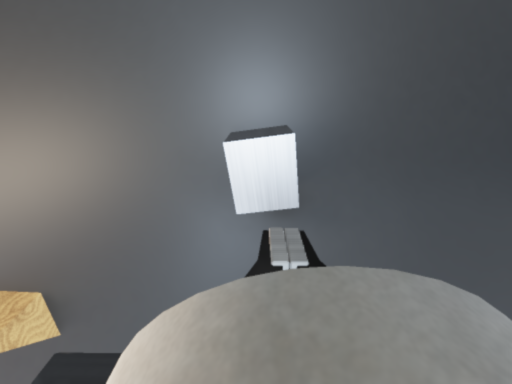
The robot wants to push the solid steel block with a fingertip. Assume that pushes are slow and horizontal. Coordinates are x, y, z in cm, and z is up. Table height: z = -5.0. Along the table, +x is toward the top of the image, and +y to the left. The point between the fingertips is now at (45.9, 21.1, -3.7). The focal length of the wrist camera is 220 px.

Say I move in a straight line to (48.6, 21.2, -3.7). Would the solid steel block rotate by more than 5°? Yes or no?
Yes

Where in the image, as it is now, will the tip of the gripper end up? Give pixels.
(284, 178)

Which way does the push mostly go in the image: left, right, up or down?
up

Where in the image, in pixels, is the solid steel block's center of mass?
(262, 167)

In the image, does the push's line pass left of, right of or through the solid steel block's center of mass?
Right of it
